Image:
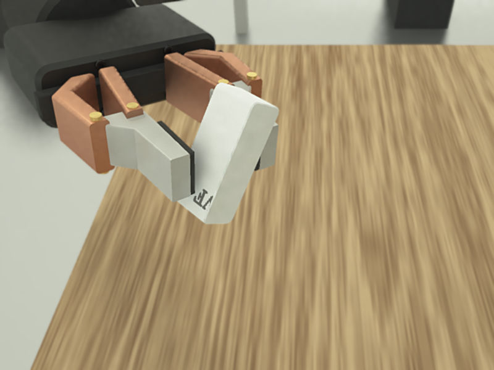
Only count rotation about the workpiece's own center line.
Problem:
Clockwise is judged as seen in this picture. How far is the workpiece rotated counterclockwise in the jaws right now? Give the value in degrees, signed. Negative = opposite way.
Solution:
-28

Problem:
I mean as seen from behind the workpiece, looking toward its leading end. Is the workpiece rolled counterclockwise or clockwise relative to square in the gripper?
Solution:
counterclockwise

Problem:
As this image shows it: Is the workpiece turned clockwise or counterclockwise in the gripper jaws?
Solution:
clockwise
